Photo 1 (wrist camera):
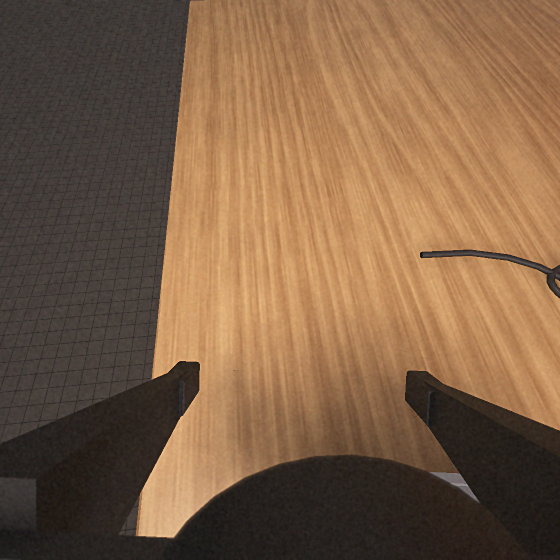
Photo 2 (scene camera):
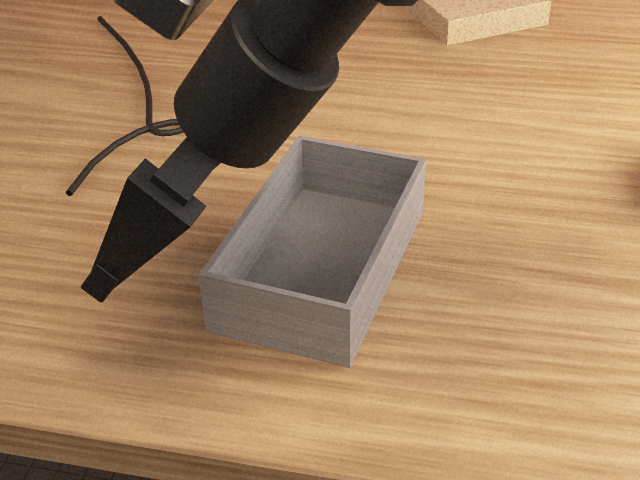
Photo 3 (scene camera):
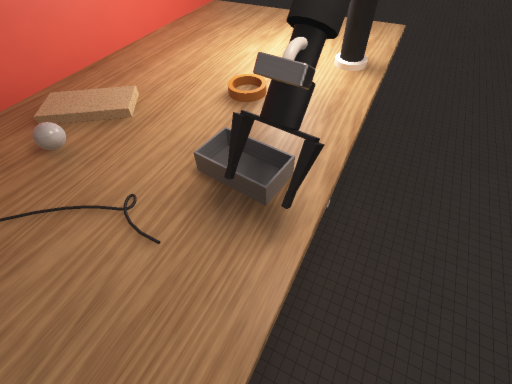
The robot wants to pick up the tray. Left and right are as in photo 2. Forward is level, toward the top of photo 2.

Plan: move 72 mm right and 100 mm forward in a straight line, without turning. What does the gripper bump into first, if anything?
Nothing
